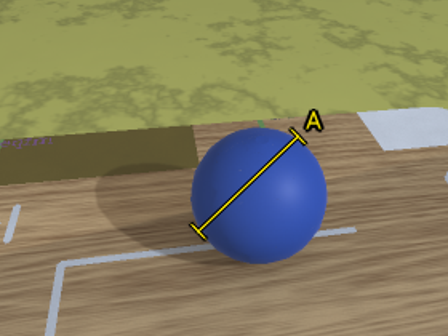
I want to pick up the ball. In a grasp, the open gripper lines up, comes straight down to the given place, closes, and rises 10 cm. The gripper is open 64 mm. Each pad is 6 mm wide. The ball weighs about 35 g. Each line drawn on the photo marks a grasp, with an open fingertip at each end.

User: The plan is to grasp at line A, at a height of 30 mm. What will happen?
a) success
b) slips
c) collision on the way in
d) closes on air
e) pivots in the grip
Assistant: a
